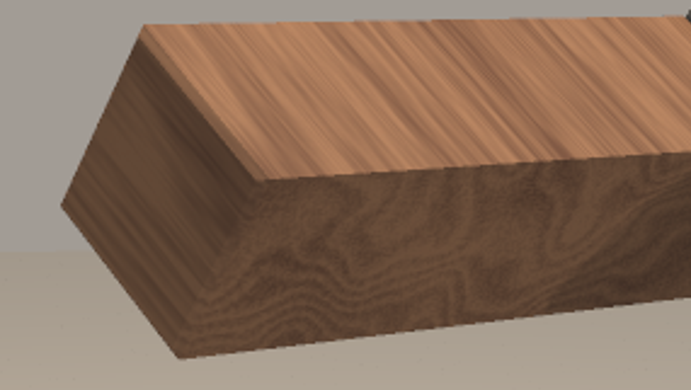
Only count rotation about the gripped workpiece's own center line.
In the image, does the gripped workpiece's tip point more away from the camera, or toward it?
toward

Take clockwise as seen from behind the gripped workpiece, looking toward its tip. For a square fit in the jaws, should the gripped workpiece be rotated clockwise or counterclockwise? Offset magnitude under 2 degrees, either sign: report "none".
clockwise
